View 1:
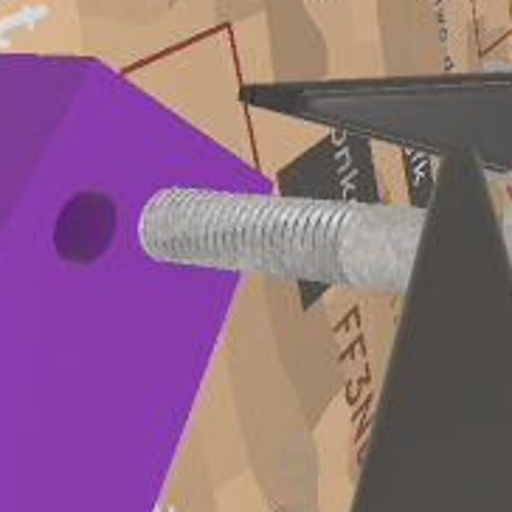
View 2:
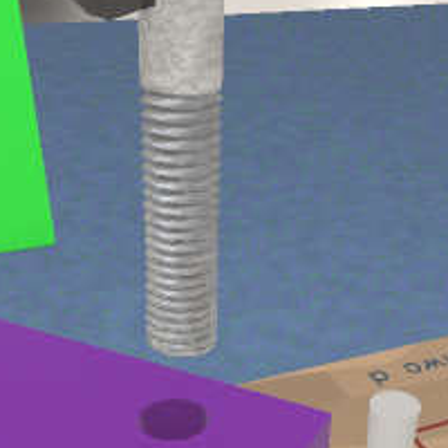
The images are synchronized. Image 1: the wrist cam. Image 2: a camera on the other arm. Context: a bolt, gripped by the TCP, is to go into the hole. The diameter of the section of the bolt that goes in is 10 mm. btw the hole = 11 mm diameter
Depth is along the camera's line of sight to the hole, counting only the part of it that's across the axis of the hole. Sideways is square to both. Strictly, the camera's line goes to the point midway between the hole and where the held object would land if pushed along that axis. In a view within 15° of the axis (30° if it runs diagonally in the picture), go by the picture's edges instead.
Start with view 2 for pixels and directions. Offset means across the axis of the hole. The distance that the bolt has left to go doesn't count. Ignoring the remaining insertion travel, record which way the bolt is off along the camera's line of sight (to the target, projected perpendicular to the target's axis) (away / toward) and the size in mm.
Toward, 1.1 mm

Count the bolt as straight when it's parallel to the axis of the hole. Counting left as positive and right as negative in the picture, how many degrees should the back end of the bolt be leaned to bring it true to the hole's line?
3°

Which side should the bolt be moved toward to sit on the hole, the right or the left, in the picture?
left

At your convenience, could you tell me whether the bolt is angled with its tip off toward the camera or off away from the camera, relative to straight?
Toward

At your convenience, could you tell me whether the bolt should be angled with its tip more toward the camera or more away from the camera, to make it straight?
Away
